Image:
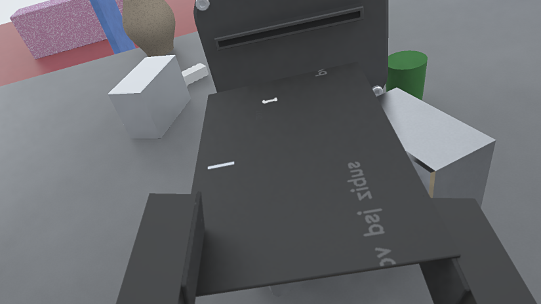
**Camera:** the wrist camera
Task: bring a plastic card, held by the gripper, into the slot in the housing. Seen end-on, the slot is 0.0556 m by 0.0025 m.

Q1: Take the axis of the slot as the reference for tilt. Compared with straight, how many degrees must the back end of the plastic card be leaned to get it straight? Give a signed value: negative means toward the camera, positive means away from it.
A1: +2°
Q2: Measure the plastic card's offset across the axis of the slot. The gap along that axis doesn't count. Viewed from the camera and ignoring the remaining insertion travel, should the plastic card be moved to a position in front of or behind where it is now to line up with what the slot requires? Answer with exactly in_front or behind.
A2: in_front
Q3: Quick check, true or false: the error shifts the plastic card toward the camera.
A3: False
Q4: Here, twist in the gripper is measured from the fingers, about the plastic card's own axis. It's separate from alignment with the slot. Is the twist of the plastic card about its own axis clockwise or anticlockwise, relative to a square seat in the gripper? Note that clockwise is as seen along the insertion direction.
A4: Anticlockwise
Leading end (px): (281, 79)
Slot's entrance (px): (287, 29)
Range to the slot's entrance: 16.4 cm
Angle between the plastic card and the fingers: 3°
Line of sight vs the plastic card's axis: 25°
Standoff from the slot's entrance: 24.1 mm
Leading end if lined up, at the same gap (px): (291, 55)
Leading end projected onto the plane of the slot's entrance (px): (278, 51)
